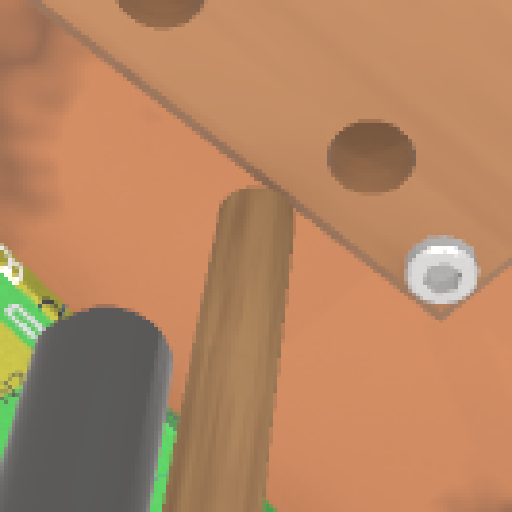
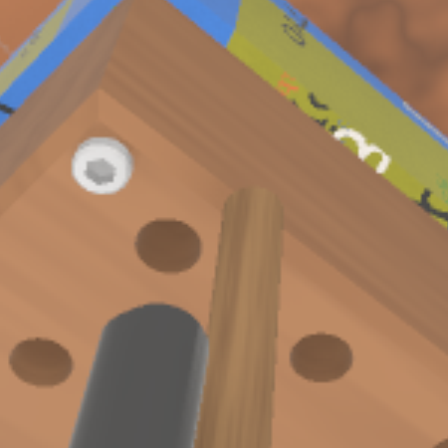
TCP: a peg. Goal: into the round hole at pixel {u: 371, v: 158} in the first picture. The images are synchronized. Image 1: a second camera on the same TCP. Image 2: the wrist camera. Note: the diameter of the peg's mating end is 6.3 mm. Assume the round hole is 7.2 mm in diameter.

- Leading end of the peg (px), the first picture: (256, 219)
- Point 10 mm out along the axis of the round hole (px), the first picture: (371, 233)
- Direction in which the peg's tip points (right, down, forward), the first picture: [0.02, -0.42, 0.91]
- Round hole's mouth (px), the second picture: (168, 246)
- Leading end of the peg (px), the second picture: (253, 211)
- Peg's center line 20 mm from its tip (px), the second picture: (240, 347)
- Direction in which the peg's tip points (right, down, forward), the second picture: [-0.02, -0.47, 0.88]
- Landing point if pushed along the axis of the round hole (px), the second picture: (254, 205)
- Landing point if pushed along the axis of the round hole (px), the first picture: (257, 211)
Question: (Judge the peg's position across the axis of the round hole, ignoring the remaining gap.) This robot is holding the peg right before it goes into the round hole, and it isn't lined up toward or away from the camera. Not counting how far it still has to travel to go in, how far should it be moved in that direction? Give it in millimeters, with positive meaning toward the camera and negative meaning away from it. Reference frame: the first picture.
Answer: +5.9 mm
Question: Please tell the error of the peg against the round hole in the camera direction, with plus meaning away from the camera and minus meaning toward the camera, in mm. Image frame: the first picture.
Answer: +5.9 mm
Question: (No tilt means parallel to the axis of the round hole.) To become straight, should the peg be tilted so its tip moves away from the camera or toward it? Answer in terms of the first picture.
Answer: It should be tilted so its tip moves toward the camera.
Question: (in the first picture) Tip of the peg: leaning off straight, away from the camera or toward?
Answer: Away
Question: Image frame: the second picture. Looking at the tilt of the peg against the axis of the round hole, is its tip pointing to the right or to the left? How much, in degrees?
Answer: Left, 1 degree
